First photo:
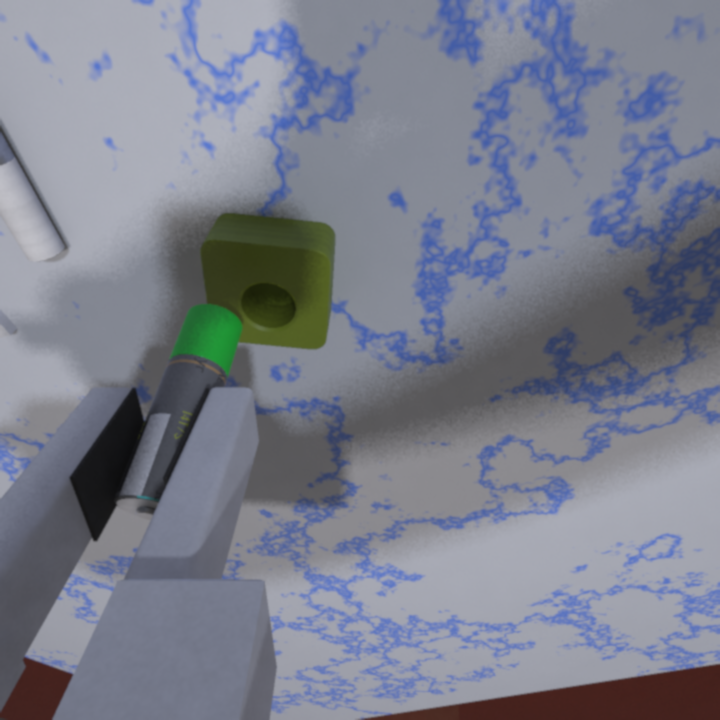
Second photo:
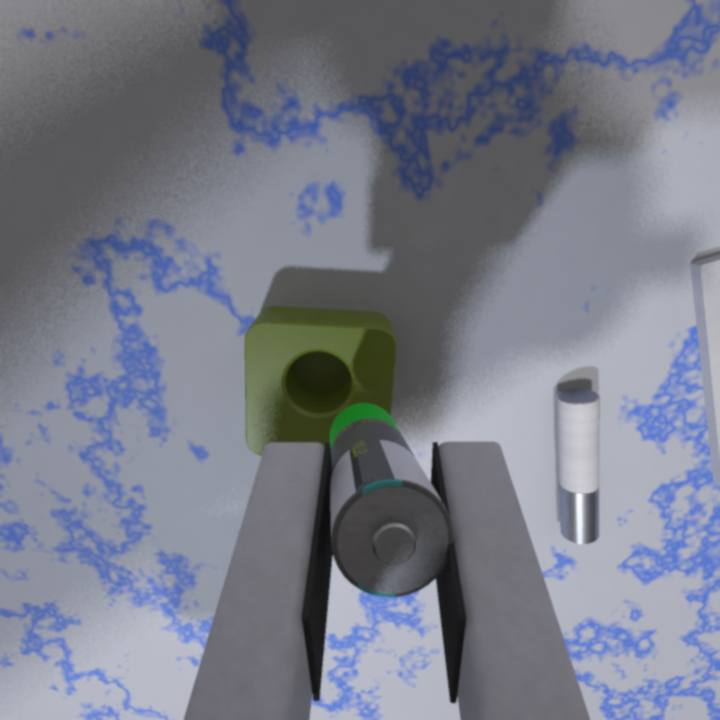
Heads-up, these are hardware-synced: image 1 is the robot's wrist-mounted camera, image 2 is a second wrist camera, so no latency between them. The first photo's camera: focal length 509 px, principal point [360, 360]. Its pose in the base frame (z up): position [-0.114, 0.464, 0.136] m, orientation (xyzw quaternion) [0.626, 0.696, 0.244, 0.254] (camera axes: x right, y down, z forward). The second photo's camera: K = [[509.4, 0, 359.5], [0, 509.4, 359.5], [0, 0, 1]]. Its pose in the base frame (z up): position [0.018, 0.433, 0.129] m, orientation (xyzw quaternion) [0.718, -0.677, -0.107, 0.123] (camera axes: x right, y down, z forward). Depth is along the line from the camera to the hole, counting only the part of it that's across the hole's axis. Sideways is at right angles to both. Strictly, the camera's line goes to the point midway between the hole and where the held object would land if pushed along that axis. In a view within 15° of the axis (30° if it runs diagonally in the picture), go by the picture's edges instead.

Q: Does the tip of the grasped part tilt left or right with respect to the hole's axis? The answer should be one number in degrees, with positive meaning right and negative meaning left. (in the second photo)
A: -1.9
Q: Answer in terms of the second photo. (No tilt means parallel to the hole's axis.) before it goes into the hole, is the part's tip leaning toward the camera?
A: no
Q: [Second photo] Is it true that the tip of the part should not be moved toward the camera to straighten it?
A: No
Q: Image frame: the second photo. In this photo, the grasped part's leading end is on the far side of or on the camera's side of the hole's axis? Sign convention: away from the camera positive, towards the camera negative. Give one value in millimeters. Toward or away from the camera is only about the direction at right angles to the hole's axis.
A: 5
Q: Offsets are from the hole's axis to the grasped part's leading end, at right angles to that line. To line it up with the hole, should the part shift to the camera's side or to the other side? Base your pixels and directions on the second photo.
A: the camera's side
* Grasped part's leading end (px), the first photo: [215, 321]
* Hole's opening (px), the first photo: [267, 307]
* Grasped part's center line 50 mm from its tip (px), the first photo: [149, 510]
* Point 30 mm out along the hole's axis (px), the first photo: [245, 379]
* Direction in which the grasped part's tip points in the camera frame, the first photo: [0.10, -0.81, 0.58]
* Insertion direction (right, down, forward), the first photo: [0.05, -0.66, 0.75]
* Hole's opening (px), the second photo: [318, 384]
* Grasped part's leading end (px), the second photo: [363, 435]
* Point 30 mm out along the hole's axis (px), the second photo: [307, 444]
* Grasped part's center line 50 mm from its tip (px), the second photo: [393, 540]
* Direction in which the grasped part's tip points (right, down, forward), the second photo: [-0.06, -0.09, 0.99]
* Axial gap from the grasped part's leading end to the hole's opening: 15 mm
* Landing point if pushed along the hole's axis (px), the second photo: [362, 406]
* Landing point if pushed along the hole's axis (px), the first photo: [229, 289]
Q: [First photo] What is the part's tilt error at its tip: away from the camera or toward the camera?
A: The tip is off by 13.4° toward the camera.
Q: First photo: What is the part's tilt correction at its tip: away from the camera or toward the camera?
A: The tip needs 13.4° away from the camera.
